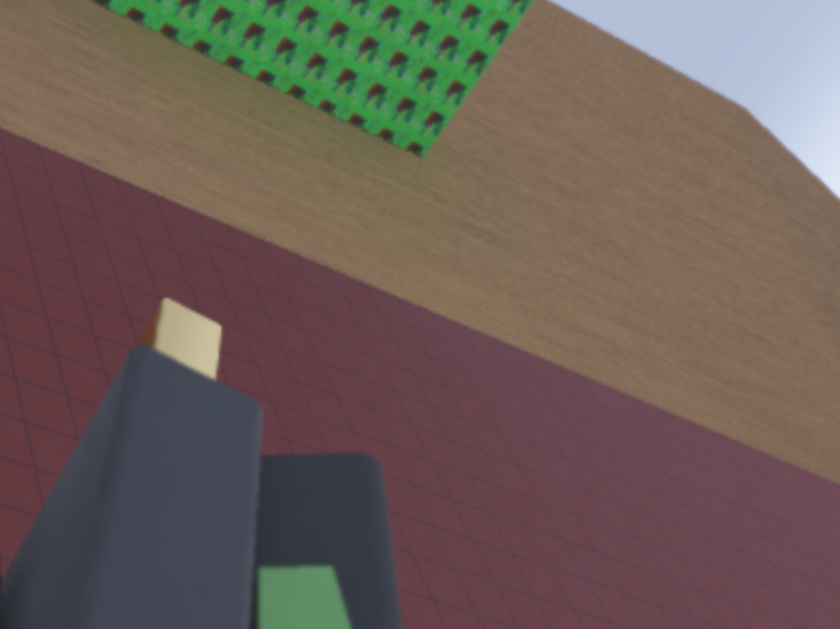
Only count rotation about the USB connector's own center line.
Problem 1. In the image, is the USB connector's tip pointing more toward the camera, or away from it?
Away

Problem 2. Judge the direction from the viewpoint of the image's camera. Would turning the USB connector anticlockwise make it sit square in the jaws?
Yes

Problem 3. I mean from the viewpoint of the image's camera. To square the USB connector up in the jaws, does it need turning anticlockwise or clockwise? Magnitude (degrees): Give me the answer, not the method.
Anticlockwise, 29°

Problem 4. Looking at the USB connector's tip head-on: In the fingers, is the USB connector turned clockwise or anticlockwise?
Anticlockwise
